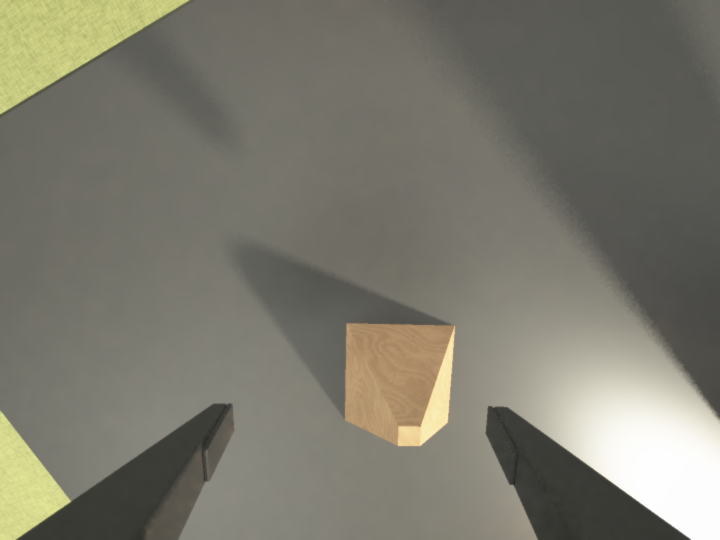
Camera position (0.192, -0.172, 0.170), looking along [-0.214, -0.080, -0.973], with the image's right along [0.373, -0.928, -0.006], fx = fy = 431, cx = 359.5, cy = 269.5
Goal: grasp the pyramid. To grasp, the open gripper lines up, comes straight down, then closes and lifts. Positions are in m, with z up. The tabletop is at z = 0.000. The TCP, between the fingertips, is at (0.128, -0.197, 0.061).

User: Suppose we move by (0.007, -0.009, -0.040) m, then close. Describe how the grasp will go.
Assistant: The fingers miss it, and close on air.
